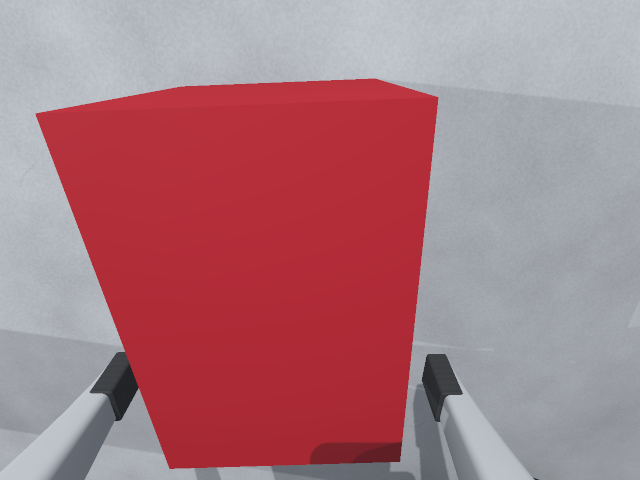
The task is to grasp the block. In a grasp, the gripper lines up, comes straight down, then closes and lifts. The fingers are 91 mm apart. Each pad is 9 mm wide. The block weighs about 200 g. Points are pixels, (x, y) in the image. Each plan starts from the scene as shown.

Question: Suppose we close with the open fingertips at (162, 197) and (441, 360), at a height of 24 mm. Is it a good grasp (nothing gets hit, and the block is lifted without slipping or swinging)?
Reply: No

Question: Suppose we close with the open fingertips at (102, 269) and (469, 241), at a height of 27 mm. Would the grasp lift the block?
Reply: Yes.

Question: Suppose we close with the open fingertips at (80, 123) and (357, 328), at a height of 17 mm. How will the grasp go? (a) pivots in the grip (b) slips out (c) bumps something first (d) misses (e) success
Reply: c

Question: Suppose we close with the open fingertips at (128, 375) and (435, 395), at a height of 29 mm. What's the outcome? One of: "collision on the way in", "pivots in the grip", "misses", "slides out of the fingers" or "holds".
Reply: slides out of the fingers

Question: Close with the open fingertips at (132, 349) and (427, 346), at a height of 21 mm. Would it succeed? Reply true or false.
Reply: true

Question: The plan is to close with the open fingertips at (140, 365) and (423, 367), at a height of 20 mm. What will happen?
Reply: A finger catches its edge, and pushes it aside.

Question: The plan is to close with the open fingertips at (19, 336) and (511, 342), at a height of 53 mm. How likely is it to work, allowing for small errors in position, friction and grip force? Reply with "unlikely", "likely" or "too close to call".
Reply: too close to call
